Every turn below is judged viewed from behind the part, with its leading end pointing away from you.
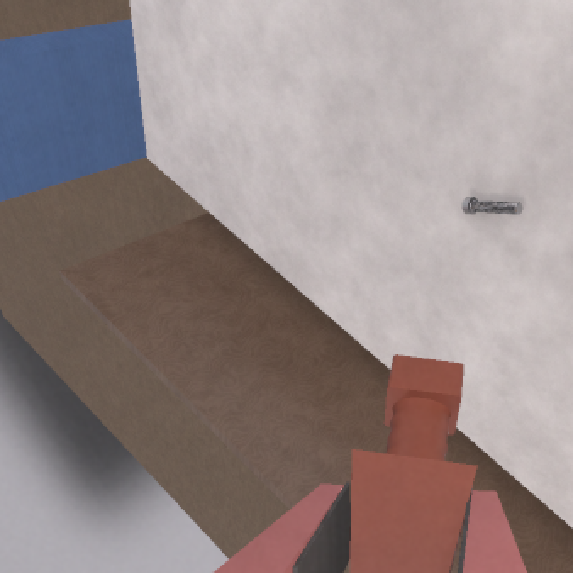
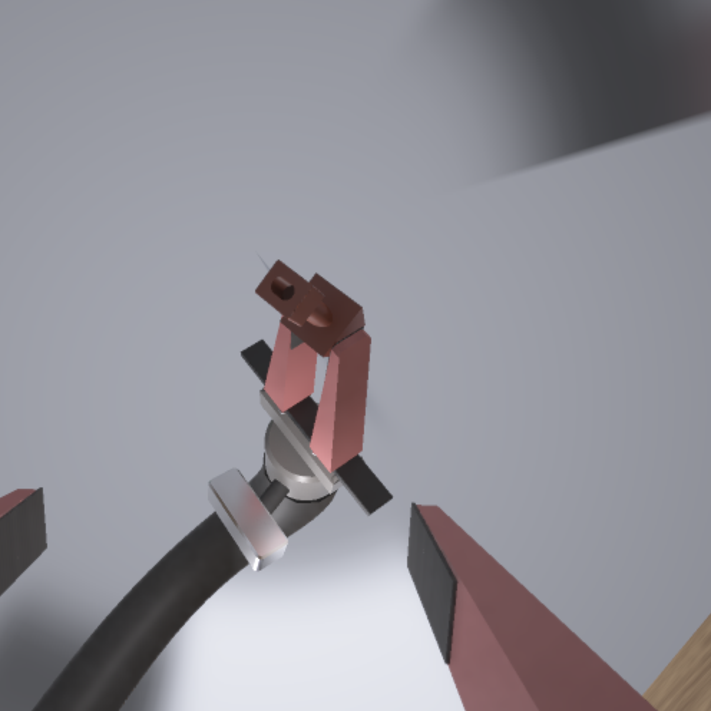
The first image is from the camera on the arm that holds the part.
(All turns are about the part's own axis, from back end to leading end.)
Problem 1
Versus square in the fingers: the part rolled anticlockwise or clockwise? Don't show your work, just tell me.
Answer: Clockwise
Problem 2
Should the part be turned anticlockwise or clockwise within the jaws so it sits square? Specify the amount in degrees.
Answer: Anticlockwise, 8°
